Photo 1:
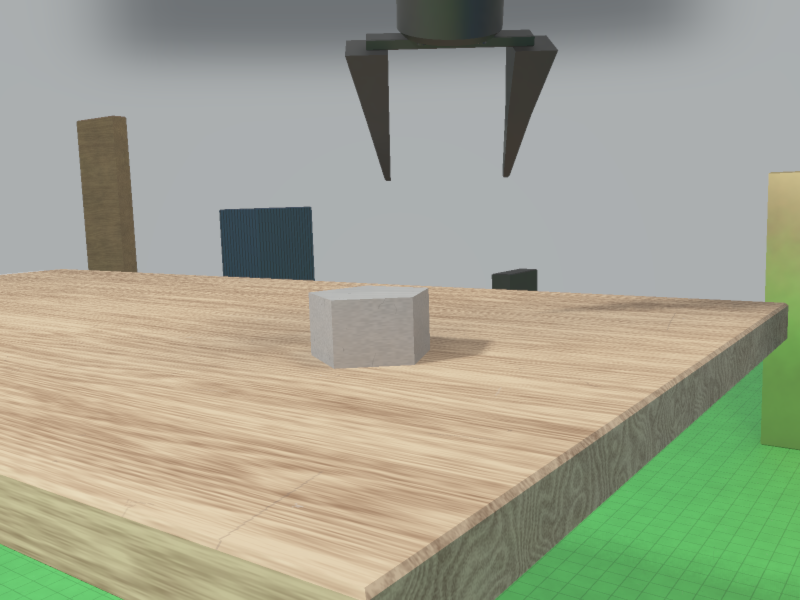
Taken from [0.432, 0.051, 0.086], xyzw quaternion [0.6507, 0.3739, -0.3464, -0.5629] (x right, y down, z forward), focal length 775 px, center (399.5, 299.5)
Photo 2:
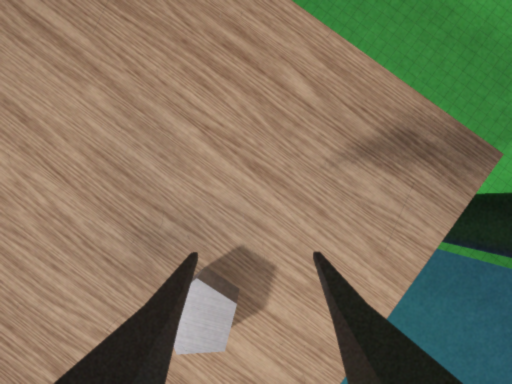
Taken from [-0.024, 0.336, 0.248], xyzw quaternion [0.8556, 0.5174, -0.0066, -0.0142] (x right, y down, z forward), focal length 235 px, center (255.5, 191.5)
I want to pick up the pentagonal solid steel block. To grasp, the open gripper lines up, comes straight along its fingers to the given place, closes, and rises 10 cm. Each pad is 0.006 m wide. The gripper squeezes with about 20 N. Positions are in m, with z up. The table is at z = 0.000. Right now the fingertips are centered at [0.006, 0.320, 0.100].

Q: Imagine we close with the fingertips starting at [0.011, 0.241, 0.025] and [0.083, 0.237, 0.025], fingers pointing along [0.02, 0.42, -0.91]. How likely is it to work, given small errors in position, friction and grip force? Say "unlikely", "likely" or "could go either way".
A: likely
